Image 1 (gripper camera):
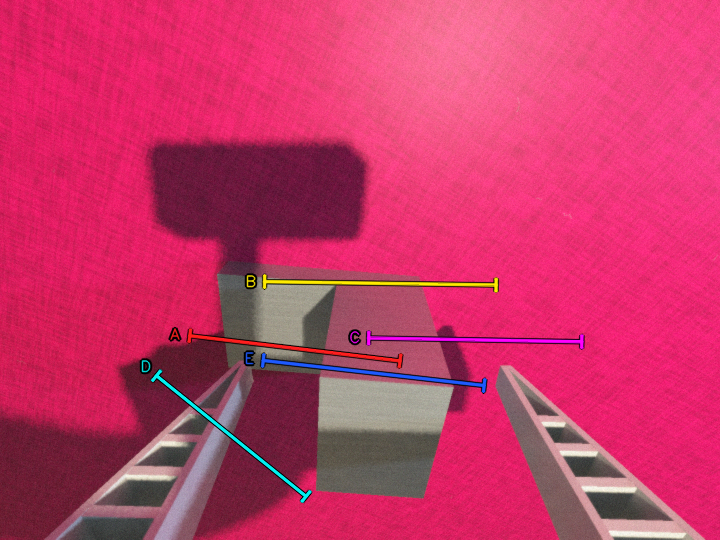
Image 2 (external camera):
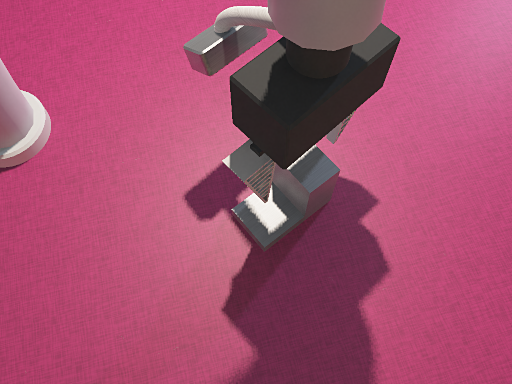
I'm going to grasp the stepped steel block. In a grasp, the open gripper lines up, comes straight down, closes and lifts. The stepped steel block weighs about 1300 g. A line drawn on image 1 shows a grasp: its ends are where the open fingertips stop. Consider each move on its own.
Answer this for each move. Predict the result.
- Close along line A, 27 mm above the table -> A finger hits the stepped steel block on the way in.
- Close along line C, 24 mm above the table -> A finger hits the stepped steel block on the way in.
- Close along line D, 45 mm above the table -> The fingers miss it, and close on air.
